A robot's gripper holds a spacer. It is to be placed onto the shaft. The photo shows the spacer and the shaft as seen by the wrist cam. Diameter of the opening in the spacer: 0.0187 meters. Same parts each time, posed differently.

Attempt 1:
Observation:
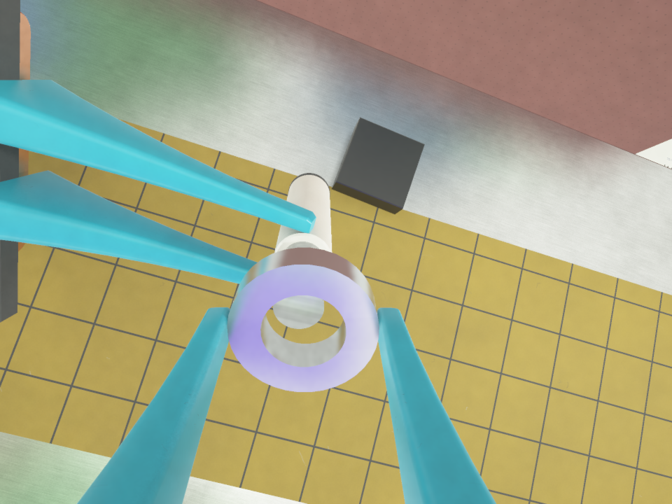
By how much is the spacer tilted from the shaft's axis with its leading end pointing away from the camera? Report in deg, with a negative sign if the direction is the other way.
0
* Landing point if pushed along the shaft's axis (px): (305, 300)

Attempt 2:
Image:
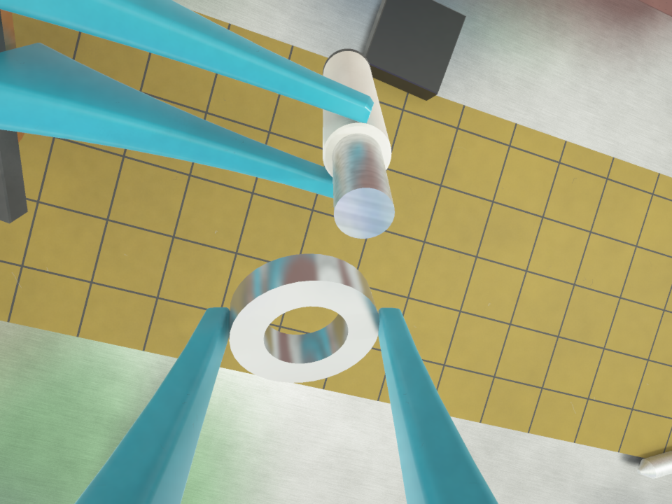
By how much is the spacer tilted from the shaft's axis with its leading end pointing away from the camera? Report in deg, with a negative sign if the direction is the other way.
-1
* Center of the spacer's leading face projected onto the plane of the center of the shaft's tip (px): (302, 298)

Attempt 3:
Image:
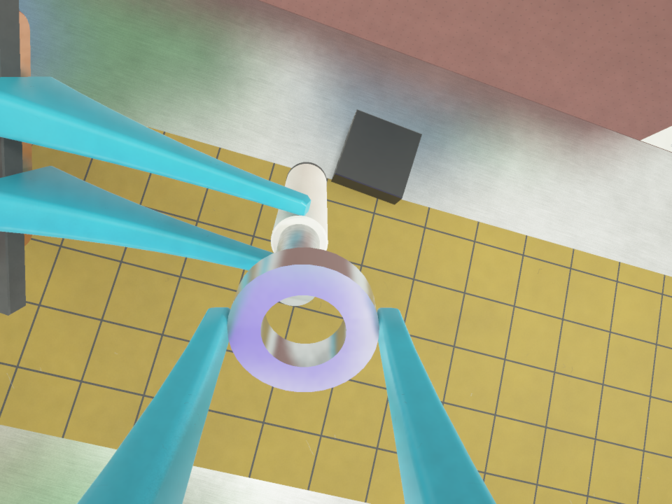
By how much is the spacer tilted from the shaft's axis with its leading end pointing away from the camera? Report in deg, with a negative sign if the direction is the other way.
0
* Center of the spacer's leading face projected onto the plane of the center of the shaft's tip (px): (306, 289)

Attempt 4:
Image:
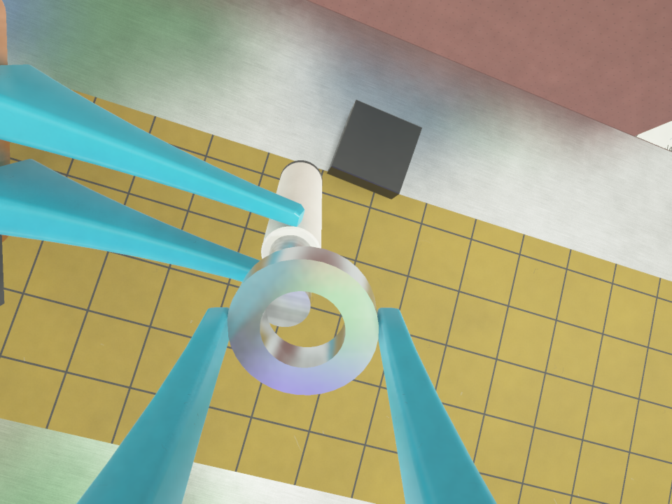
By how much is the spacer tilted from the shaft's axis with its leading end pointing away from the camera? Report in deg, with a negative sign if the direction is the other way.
8
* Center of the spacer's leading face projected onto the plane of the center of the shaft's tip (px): (306, 306)
